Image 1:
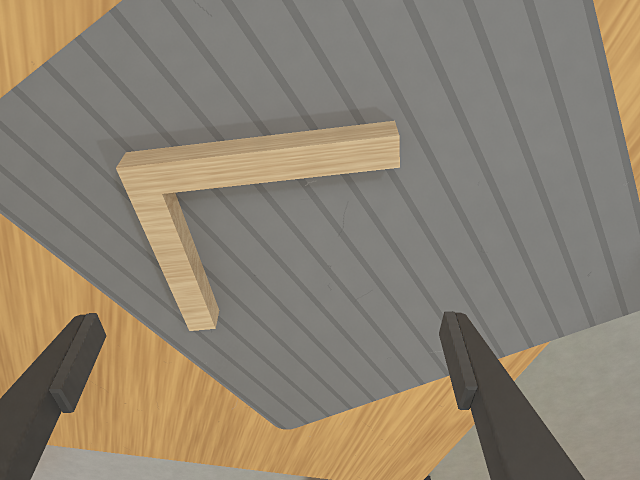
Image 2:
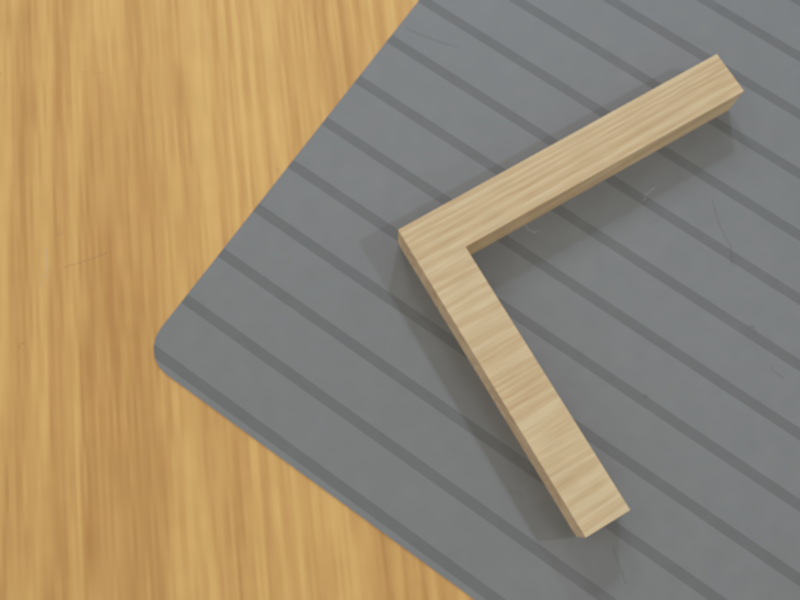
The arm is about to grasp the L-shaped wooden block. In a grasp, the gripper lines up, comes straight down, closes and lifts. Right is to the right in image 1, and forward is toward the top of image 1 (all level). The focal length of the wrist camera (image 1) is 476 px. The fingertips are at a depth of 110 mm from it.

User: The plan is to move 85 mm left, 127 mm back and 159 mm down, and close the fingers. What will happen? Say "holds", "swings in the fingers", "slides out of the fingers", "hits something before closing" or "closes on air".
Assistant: holds

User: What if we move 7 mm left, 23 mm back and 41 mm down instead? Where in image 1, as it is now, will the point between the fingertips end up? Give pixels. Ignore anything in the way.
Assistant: (264, 274)

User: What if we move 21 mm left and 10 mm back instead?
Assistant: (188, 350)

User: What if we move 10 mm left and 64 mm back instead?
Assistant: (251, 458)

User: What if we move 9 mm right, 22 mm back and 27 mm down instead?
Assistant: (311, 302)

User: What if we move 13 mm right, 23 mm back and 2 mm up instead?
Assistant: (326, 388)

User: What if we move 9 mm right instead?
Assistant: (310, 322)

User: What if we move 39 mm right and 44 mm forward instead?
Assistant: (483, 149)
